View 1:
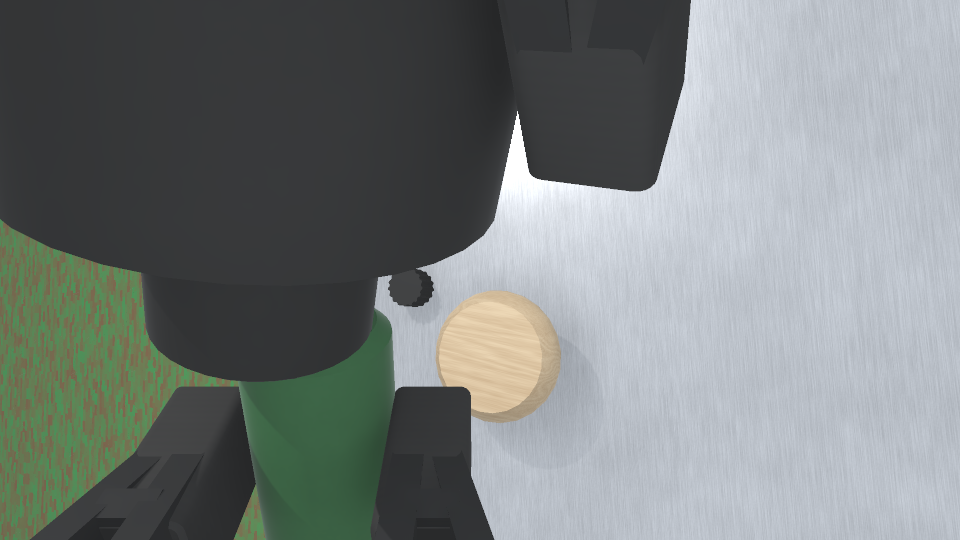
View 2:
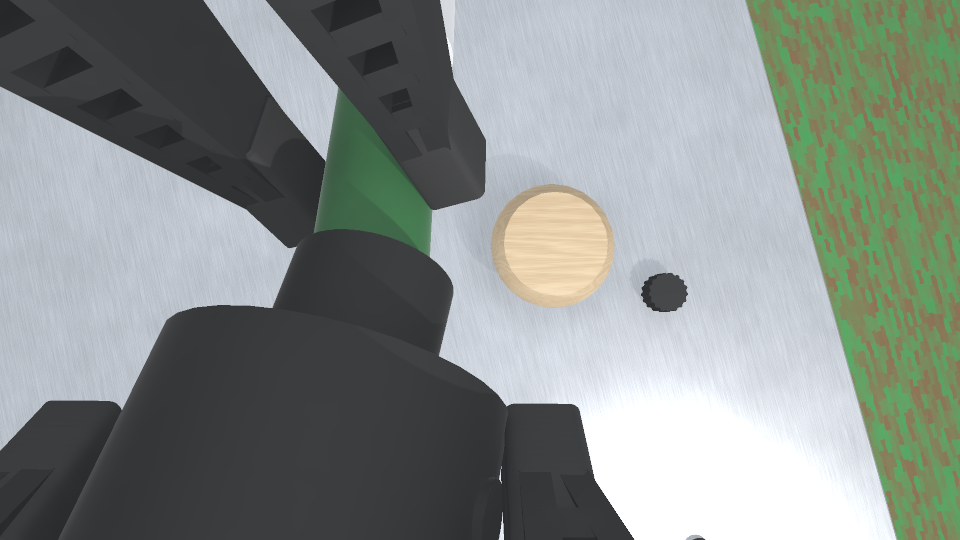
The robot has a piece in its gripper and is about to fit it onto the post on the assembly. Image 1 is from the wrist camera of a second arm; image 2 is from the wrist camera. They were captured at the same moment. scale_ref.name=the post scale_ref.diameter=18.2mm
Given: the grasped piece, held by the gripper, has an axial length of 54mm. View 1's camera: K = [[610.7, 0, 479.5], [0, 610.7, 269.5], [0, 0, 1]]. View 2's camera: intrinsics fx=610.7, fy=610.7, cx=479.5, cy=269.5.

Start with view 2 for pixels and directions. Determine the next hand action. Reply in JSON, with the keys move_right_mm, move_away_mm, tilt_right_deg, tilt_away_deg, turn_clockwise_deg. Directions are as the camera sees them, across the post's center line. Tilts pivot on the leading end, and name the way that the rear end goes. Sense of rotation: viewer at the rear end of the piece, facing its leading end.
{"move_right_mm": -0.9, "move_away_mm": 5.5, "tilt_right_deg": 10, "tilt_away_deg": -2, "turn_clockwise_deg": 0}
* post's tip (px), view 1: [312, 322]
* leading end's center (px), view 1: [265, 315]
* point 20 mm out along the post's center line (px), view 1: [294, 152]
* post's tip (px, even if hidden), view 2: [369, 274]
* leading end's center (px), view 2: [375, 274]
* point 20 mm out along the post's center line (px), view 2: [355, 400]
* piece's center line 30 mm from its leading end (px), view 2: [308, 489]
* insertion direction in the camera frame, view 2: [0.00, -0.86, 0.51]
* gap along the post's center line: 3.1 mm
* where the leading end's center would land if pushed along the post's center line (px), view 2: [377, 256]
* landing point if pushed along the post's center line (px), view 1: [269, 339]

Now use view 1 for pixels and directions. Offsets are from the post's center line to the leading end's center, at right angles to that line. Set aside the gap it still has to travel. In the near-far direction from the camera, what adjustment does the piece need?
Move it farther from the camera.
